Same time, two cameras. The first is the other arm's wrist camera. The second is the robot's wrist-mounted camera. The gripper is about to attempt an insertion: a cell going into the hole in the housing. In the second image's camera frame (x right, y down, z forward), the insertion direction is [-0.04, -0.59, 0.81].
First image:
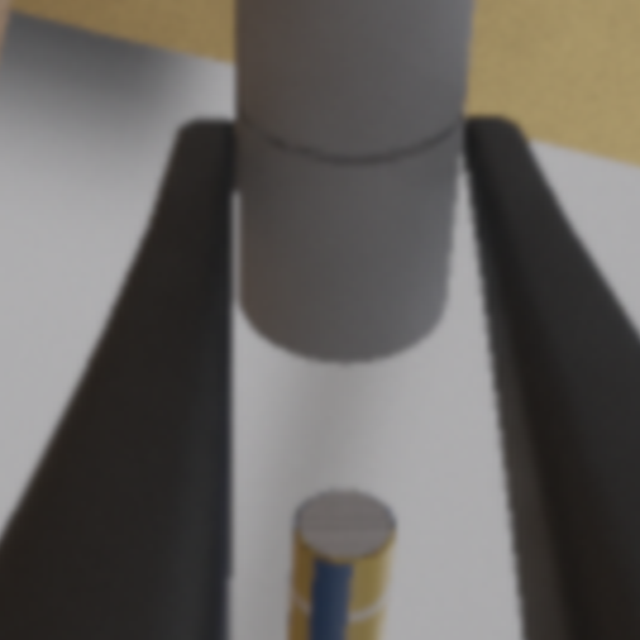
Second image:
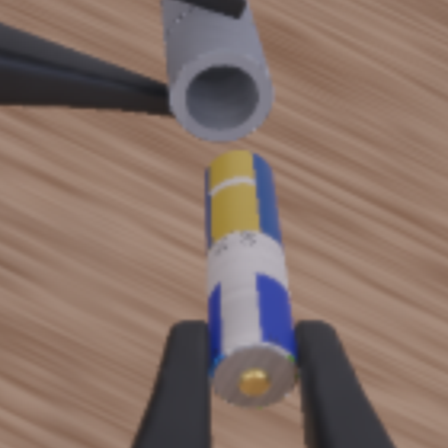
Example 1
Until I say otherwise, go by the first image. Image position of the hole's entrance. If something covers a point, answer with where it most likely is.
(342, 295)
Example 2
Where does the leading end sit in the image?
(345, 523)
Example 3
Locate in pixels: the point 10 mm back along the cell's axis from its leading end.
(339, 587)
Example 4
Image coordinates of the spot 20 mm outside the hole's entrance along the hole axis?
(334, 451)
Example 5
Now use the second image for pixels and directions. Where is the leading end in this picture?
(238, 179)
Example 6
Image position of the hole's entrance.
(222, 98)
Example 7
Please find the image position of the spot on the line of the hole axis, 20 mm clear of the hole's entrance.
(233, 155)
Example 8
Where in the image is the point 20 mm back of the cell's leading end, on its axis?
(245, 257)
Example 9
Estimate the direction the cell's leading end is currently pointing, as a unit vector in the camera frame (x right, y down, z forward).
[0.02, -0.59, 0.81]
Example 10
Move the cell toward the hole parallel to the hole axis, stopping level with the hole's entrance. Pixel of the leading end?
(221, 89)
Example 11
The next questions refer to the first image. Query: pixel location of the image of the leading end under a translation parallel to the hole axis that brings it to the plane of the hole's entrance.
(358, 300)
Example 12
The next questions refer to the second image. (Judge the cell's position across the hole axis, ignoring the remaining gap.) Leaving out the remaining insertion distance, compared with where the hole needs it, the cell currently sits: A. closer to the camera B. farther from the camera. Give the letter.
A
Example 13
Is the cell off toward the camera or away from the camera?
toward the camera
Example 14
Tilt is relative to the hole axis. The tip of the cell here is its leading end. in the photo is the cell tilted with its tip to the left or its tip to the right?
right
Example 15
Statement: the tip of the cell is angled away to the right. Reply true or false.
true
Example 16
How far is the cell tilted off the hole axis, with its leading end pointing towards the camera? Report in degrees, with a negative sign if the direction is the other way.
-1
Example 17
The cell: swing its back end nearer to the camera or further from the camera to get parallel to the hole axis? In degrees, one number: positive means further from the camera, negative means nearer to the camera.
1
